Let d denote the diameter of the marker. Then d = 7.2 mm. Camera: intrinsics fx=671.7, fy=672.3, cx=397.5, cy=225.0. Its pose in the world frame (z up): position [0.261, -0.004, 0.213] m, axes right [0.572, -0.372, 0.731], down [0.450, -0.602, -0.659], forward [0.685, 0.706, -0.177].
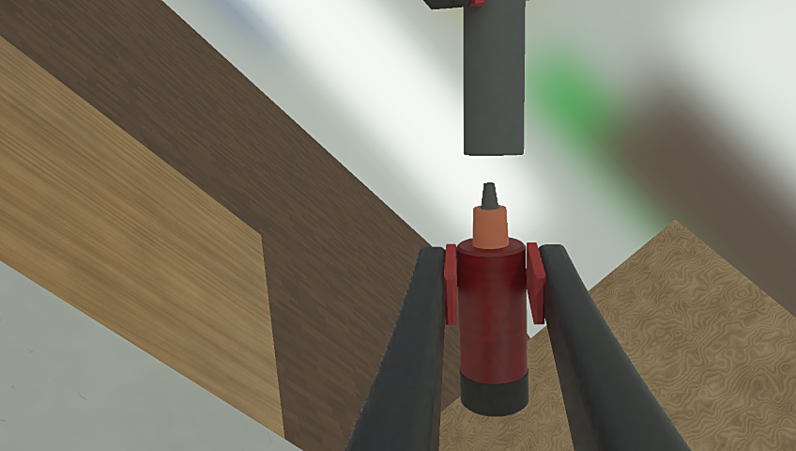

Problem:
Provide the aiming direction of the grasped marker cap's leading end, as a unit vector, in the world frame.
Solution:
[0.55, -0.51, -0.67]

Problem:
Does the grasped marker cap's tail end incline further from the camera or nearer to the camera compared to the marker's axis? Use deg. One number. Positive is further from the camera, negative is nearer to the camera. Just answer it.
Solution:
6

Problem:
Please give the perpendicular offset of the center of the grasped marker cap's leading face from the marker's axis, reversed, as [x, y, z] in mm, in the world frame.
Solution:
[0.4, 1.5, -0.6]

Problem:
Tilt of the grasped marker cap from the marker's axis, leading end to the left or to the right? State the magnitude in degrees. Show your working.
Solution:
Leading end at (493, 155)
20 mm back along its center line: (493, 46)
If it were straight, that would be at (490, 45)
The difference has a component of 3.0 px to the right
At about 5.51 px/mm, that's 3.0 / 5.51 = 0.5 mm
Its tail end leans asin(0.5 / 20) = 1° that way, so its leading end points to the left
Answer: 1 degree left

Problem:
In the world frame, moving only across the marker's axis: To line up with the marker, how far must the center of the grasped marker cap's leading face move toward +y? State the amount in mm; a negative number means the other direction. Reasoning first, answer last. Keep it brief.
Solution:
Move to the right ≈ -0.9 mm, along [0.46, -0.45, 0.76]
Move further from the camera ≈ 1.4 mm, along [0.63, 0.77, 0.08]
y: -0.9 × -0.45 + 1.4 × 0.77 = 1.5 mm
Answer: 1.5
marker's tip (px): (489, 183)
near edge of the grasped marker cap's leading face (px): (493, 155)
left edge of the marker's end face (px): (483, 183)
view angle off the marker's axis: 80 degrees
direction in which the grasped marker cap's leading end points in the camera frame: [0.01, 0.99, 0.13]
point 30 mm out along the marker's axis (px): (485, 21)
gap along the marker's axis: 5.6 mm
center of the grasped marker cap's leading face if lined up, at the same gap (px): (488, 154)
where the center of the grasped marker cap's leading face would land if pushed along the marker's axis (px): (494, 184)
